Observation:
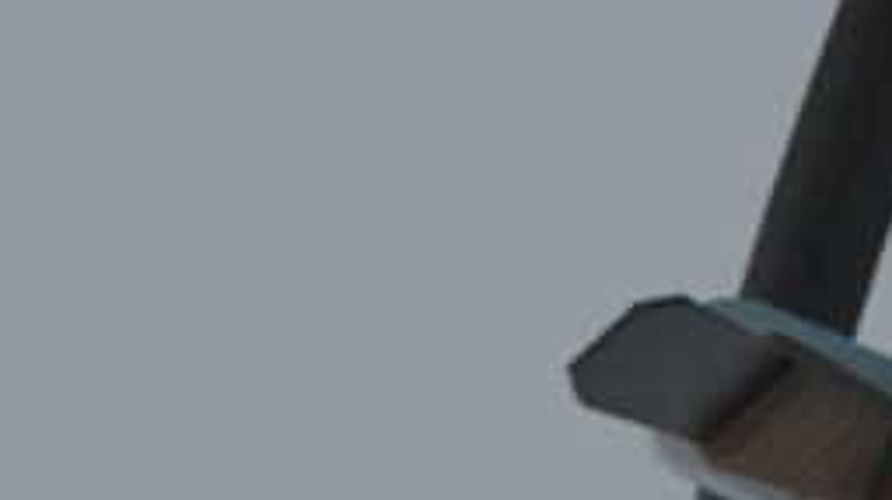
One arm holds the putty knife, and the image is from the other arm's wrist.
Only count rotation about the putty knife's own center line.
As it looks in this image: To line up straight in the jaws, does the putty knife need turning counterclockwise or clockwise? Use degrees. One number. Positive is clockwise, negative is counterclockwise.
-25

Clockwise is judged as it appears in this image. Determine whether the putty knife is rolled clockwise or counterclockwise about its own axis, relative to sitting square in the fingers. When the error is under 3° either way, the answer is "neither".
clockwise
